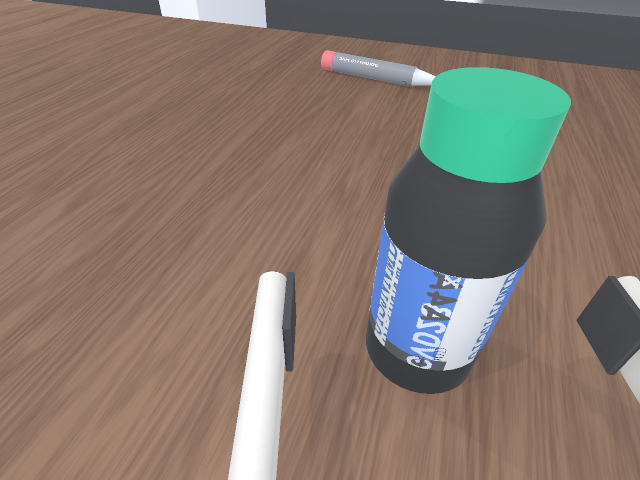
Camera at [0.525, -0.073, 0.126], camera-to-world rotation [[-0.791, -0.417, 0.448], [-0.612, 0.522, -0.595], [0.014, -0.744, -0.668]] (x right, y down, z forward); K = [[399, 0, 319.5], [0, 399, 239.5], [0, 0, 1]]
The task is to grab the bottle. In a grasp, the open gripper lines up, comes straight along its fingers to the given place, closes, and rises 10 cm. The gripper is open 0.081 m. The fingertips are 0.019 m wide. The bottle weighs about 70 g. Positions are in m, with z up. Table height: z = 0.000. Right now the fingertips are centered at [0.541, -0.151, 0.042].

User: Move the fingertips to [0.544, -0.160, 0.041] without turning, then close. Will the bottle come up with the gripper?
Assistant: Yes

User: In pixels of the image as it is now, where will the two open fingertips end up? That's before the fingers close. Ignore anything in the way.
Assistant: [308, 273] and [583, 276]

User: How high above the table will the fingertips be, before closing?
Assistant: 0.041 m
